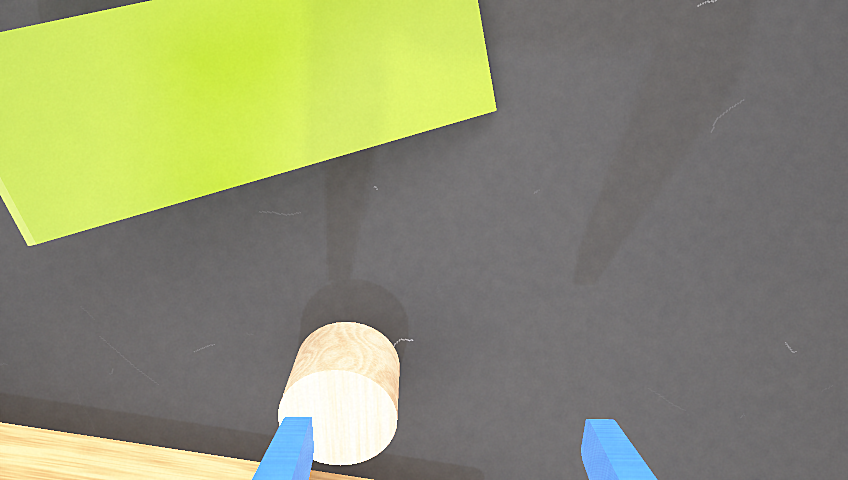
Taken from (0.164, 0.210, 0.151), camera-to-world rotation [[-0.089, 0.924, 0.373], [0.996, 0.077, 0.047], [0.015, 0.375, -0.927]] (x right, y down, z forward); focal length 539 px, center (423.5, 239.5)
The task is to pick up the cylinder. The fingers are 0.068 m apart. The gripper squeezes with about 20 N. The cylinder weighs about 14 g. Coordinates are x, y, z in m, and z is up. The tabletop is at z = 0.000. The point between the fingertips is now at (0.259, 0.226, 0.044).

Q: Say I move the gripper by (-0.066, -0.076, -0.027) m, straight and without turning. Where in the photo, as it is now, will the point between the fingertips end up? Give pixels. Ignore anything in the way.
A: (164, 123)

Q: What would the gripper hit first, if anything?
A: The wedge

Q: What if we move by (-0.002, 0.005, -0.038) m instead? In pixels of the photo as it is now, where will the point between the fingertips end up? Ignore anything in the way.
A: (459, 343)

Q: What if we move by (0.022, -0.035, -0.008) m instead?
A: (312, 469)

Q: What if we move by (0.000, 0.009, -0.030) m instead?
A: (471, 366)

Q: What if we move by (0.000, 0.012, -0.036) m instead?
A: (481, 354)
